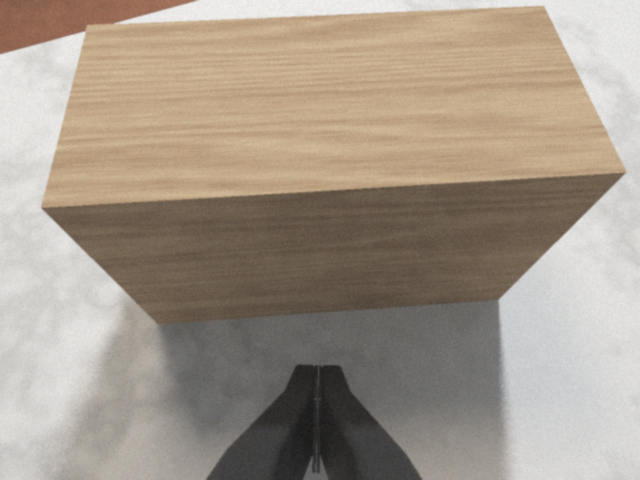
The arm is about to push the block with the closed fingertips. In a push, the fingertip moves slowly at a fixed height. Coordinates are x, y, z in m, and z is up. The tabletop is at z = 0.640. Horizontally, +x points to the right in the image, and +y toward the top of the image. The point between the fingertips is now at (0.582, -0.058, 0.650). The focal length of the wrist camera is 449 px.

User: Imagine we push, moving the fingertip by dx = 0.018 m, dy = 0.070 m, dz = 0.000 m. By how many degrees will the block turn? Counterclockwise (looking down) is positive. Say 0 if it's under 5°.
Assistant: 21

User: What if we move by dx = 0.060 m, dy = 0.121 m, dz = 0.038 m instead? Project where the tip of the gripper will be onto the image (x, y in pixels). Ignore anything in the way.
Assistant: (488, 22)
